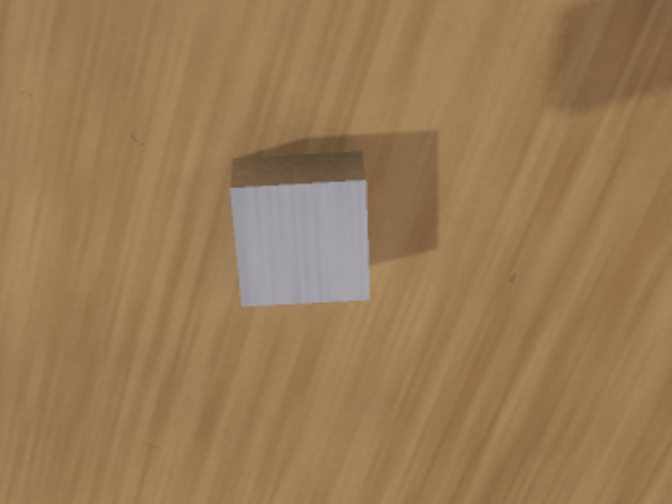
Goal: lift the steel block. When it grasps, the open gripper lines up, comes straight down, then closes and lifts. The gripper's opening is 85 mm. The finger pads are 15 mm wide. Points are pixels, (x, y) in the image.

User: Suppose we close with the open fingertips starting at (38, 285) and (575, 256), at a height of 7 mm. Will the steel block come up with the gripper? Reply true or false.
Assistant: true
